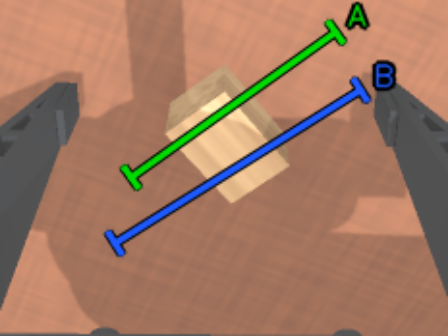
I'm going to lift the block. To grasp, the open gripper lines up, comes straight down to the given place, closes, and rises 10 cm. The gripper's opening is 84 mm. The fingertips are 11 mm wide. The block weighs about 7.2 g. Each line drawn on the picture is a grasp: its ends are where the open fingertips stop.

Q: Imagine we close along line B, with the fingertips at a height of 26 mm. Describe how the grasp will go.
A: The fingers miss it, and close on air.
